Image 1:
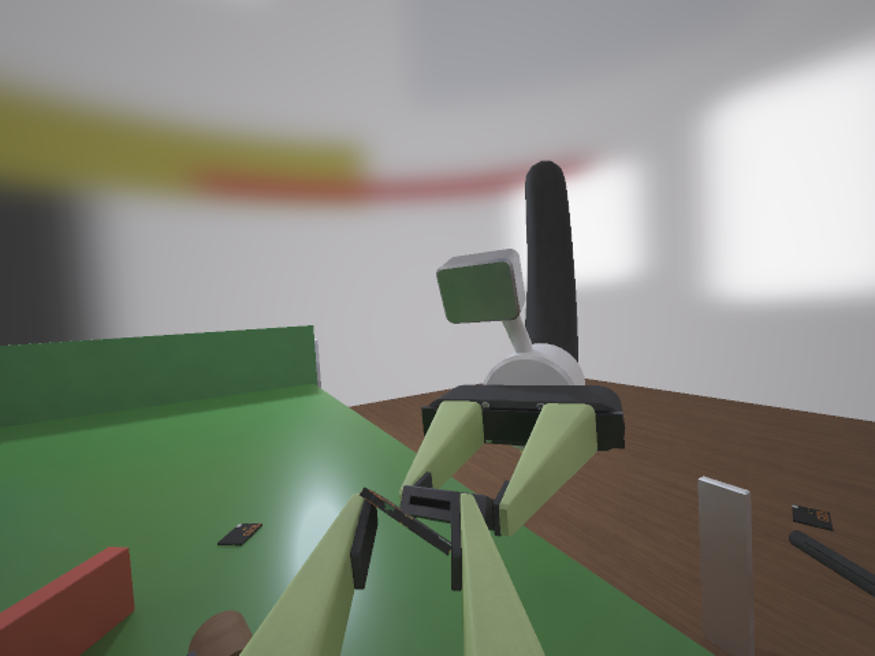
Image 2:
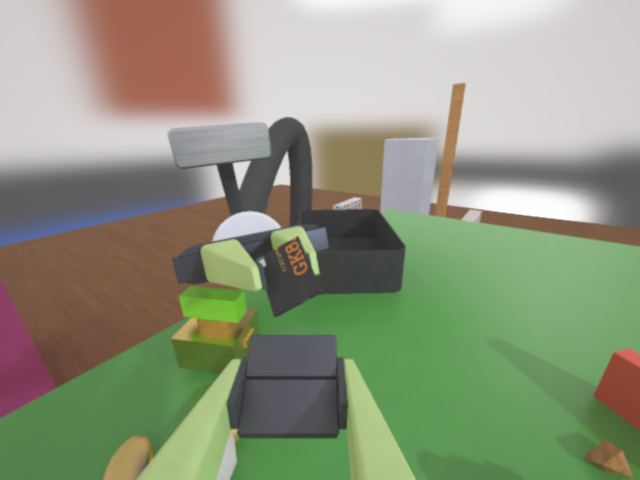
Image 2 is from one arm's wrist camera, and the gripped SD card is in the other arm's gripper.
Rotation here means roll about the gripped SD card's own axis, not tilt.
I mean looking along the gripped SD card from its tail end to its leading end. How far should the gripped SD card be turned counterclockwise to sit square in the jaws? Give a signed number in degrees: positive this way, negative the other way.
30
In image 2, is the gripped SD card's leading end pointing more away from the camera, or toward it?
Toward
